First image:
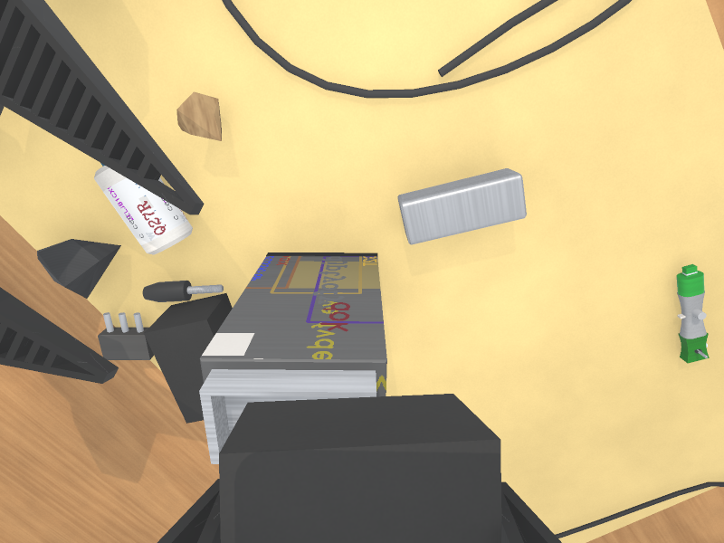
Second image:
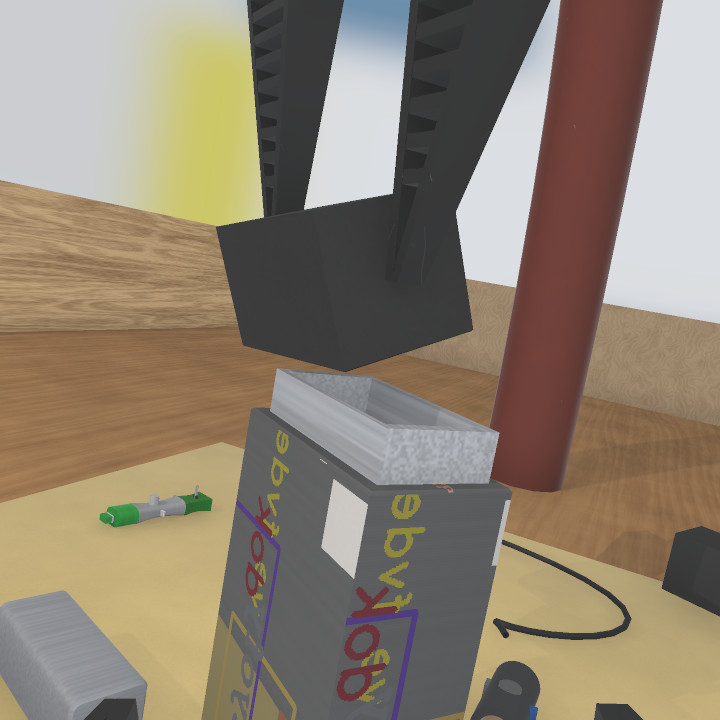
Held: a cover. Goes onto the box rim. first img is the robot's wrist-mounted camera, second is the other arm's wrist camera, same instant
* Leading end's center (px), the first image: (353, 457)
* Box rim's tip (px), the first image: (290, 429)
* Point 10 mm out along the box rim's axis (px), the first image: (284, 457)
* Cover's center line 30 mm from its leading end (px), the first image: (364, 527)
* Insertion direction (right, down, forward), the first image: [0.01, -0.36, 0.93]
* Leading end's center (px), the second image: (346, 339)
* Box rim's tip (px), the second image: (377, 397)
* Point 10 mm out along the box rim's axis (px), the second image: (386, 350)
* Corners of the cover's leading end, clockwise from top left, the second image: (243, 346), (348, 316), (473, 330), (344, 372)
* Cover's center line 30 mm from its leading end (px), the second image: (321, 208)
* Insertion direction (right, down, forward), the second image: [-0.18, 0.98, 0.13]
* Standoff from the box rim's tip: 9.2 mm
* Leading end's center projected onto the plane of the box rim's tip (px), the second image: (339, 378)
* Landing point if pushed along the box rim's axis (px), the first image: (354, 431)
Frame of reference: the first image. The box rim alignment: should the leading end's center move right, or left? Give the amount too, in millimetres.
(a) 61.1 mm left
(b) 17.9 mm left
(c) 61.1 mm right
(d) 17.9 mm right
b
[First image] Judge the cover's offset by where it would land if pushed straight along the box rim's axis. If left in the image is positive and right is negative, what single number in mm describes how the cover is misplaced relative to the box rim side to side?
-17.9 mm
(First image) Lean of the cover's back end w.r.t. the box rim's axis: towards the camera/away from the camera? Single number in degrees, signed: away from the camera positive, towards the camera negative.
-21
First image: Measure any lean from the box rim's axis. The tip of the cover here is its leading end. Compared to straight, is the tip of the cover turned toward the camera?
No
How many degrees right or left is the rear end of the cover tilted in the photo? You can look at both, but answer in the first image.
3° right.
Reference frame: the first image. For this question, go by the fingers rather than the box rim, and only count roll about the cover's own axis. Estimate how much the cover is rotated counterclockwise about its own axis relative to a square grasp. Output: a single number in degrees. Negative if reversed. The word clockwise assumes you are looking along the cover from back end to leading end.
1
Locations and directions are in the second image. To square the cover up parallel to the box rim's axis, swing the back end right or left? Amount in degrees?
Right, 20°
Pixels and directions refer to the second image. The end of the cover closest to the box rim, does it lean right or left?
It leans right.
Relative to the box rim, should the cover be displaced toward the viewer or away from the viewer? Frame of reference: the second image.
Toward the viewer
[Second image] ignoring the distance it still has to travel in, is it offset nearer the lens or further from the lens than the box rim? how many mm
further from the lens, 15.5 mm
